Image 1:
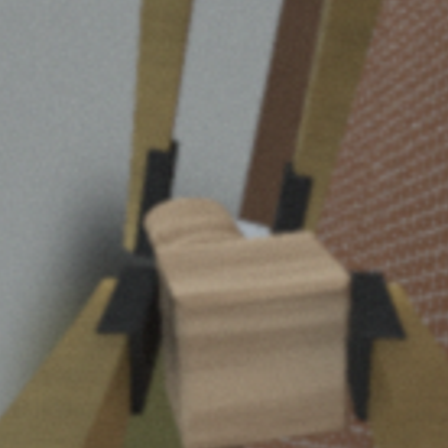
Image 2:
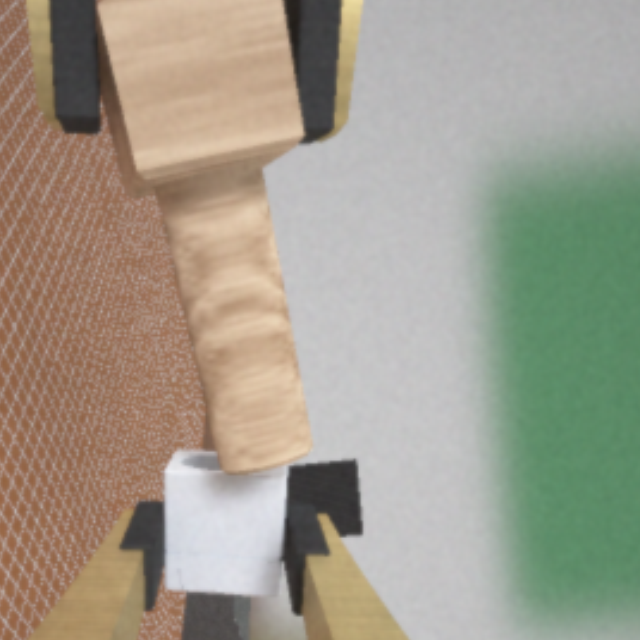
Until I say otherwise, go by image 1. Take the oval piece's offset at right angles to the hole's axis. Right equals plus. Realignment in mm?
7.0 mm
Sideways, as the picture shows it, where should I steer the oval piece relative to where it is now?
Further right
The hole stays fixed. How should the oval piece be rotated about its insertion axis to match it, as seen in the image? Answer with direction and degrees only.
clockwise 18 degrees
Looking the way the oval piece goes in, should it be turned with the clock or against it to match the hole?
With it
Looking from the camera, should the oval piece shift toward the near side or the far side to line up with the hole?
Far side
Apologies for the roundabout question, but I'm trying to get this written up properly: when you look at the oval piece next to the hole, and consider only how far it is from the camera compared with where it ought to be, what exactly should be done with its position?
Move it farther from the camera
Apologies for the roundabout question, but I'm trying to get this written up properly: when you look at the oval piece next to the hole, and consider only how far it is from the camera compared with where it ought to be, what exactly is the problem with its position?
It's too close to the camera
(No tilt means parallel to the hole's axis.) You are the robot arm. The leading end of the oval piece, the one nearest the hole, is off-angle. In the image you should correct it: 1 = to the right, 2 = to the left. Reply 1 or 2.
1
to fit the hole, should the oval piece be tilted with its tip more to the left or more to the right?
right
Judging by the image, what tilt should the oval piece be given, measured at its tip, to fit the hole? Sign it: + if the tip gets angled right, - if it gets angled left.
14°
